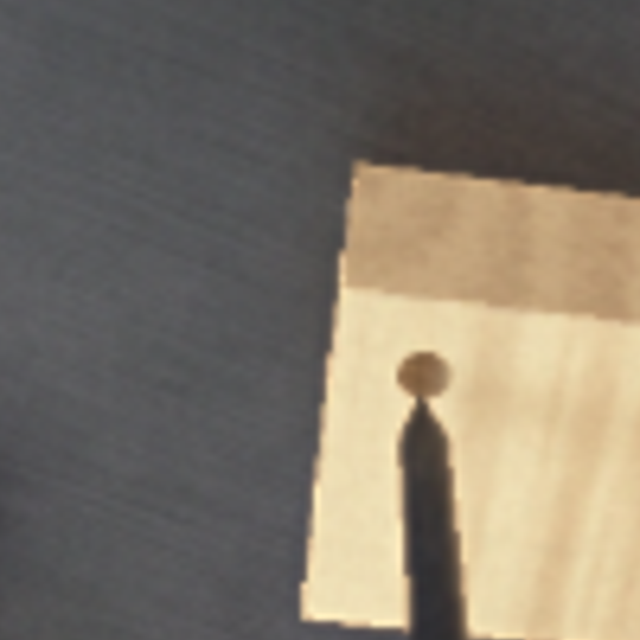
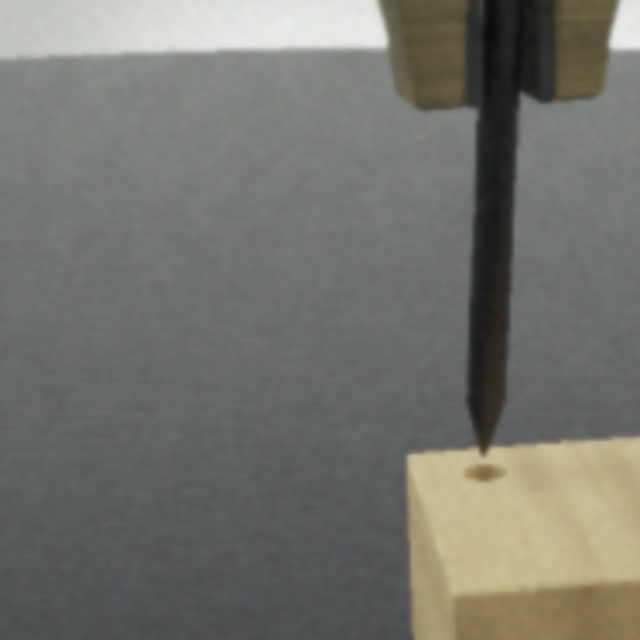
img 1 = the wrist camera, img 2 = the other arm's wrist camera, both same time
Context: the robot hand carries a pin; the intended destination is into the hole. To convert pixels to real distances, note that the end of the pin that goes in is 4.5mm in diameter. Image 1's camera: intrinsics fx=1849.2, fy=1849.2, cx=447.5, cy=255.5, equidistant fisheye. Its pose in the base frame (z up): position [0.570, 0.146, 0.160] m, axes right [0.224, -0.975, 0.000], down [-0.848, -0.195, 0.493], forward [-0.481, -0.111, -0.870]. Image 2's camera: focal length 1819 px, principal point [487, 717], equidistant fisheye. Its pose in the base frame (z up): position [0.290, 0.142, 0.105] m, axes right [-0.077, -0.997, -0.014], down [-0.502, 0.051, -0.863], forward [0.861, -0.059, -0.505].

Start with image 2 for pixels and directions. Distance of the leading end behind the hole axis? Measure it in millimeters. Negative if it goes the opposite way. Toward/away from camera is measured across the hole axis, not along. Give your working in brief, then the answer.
Image 2: leading end at [483, 456], hole at [484, 472]
Image 1: leading end at [420, 398], hole at [424, 375]
Let g be the gap along the axis, d the offset away from image 2's camera, and s the offset to the right in image 2
s ≈ -0.1 mm
In image 2 it looks 1.8 mm out along the axis: 0.92 g + 0.39 d = 1.8
In image 1 it looks 2.0 mm out along the axis: 0.55 g - 0.81 d + 0.22 s = 2.0
Solving: g = 2.3 mm, d = -0.9 mm
Answer: -0.9
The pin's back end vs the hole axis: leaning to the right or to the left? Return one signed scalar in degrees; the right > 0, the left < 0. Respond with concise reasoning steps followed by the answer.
Leading end at [483, 456]
30 mm back along its center line: [494, 198]
If it were straight, that would be at [479, 199]
The difference has a component of 15.2 px to the right
At about 9.3 px/mm, that's 15.2 / 9.3 = 1.6 mm
Its back end leans asin(1.6 / 30) = 3° that way, so its leading end points to the left
Answer: 3
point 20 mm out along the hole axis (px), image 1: [422, 514]
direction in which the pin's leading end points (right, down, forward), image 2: [-0.04, 0.87, 0.49]
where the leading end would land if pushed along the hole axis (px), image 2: [483, 475]
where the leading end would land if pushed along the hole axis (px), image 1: [420, 383]
